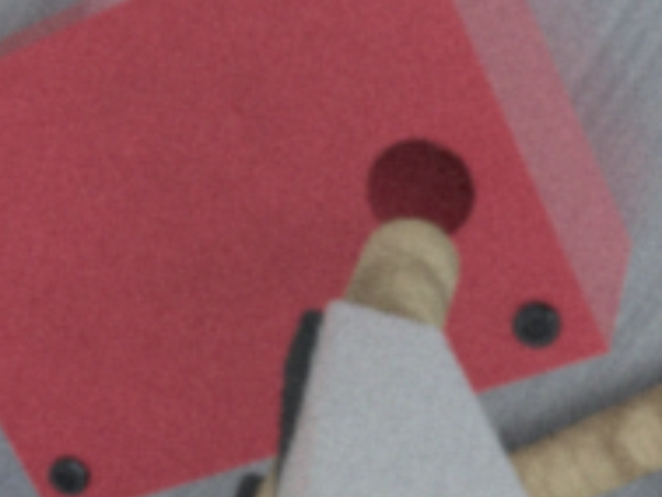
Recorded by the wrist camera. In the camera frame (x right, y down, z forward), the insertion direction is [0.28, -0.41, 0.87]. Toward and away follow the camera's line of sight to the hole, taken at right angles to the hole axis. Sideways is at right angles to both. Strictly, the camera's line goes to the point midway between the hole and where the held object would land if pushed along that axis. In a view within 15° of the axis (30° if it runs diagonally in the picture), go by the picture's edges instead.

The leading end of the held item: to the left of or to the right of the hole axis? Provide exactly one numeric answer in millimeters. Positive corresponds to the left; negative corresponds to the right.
-2
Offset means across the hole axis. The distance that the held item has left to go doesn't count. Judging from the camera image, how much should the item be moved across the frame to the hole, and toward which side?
2 mm toward the left
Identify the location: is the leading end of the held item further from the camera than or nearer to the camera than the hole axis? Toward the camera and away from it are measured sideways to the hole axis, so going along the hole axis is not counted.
Further
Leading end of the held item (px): (410, 264)
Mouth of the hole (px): (420, 191)
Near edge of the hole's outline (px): (444, 144)
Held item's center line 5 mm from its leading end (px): (402, 287)
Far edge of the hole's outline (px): (396, 236)
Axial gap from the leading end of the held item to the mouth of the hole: 12 mm
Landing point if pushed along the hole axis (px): (434, 217)
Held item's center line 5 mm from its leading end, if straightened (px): (399, 285)
